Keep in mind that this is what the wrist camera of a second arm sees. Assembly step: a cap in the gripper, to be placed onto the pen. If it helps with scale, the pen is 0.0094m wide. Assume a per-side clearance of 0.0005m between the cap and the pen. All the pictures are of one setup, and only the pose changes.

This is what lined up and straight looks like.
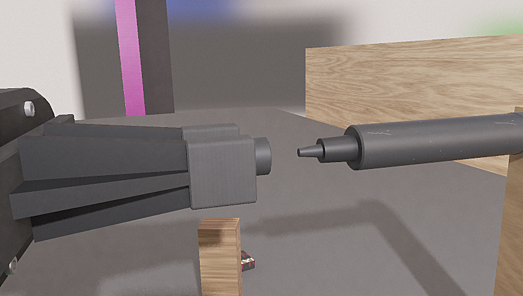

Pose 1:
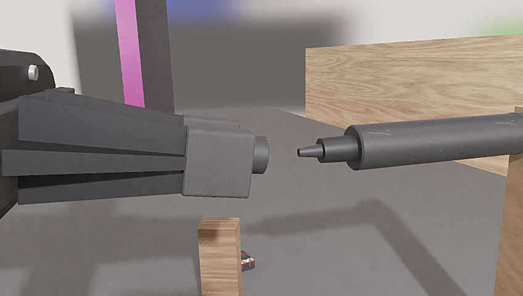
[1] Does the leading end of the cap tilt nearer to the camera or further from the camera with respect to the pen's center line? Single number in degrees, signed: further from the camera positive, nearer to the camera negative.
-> 2
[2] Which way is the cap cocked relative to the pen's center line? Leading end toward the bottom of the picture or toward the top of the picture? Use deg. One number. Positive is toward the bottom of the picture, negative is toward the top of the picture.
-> 9
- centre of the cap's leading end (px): (263, 155)
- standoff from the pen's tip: 12.1 mm

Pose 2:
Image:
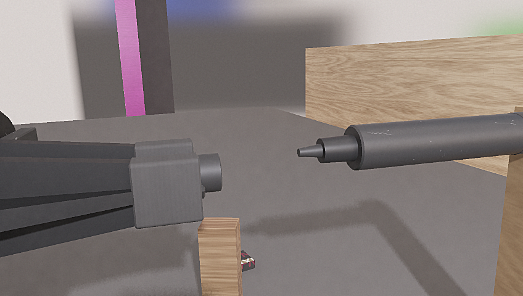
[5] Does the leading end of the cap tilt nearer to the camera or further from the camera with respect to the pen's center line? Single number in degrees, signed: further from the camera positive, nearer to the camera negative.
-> 0
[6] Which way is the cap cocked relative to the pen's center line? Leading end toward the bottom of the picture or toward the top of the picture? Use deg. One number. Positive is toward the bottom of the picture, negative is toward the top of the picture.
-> 0
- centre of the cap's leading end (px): (219, 171)
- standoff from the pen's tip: 26.6 mm

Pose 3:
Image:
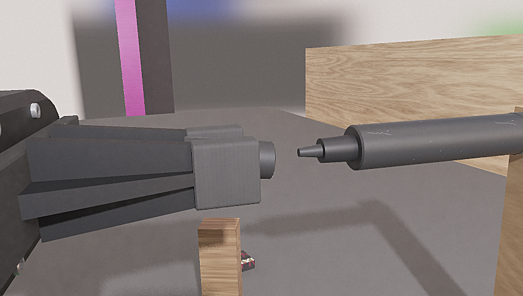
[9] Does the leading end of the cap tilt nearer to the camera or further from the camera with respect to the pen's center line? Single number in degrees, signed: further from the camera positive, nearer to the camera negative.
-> 0
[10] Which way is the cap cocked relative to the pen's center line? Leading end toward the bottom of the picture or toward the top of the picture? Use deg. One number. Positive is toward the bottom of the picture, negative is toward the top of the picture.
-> 7
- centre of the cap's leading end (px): (270, 159)
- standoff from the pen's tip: 9.7 mm
